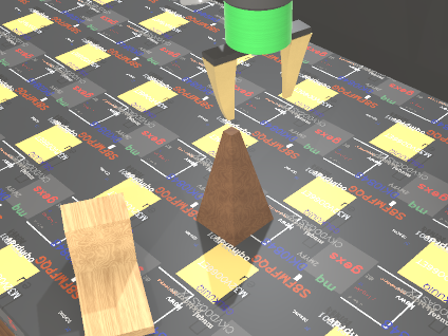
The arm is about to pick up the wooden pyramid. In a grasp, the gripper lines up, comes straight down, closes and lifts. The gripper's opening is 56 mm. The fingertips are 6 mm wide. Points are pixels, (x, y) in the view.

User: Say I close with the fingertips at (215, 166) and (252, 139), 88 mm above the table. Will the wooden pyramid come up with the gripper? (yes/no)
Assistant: yes
